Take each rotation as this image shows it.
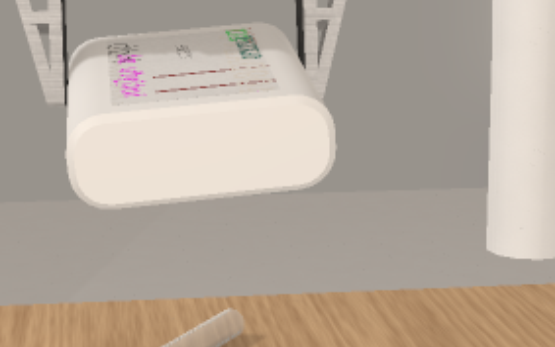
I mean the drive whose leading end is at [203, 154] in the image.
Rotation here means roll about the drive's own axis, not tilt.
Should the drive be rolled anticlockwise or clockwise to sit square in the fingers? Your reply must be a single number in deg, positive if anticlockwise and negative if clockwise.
-5
